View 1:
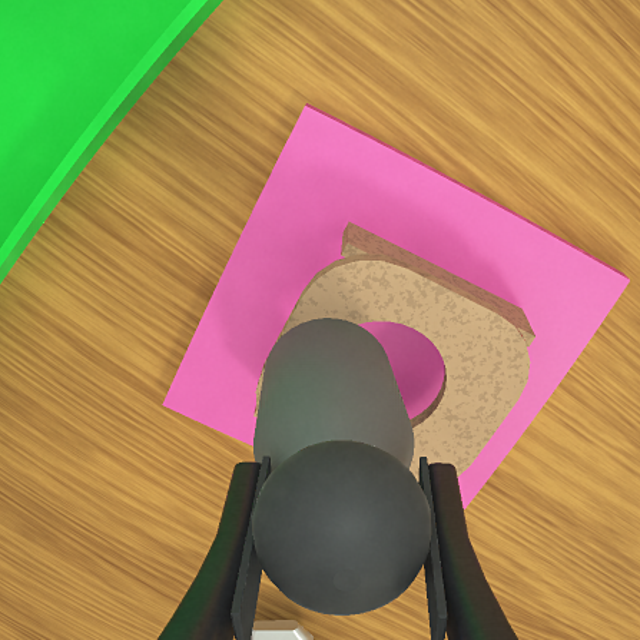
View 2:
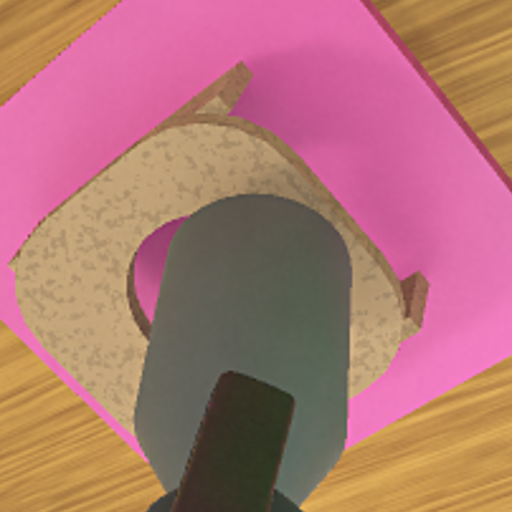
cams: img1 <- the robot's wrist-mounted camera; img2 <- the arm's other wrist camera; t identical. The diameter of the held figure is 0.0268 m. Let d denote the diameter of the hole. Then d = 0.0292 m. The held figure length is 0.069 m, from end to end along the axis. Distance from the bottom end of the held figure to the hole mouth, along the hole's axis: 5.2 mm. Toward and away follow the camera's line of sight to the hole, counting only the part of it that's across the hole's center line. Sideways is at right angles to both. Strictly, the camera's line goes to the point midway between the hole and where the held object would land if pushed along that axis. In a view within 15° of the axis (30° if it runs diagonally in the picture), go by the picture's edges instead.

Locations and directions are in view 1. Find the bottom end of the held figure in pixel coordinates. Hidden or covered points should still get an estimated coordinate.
[327, 378]
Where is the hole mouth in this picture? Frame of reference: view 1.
[379, 381]
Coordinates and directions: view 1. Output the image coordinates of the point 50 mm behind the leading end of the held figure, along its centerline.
[339, 501]
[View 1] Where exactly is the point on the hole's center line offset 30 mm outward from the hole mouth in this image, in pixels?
[383, 465]
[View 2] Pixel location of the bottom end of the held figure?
[259, 268]
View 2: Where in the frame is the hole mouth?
[218, 299]
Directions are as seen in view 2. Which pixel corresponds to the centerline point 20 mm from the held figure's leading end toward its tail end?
[247, 361]
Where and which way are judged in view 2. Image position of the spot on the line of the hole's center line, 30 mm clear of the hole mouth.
[167, 414]
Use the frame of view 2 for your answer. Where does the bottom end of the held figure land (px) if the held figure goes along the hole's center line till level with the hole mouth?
[266, 251]
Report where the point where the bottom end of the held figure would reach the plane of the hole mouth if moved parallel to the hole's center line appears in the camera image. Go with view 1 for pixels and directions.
[328, 366]
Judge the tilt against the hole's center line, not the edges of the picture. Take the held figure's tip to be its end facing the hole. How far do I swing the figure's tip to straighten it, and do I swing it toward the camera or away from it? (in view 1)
9.7°, toward the camera
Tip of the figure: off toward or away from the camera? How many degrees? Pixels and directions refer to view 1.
Away, 9.7°
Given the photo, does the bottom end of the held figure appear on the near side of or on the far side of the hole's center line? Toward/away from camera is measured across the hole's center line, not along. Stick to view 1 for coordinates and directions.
near side
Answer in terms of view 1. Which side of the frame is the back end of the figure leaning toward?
Right
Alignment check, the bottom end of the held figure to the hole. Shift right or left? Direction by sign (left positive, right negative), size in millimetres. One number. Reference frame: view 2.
+3.7
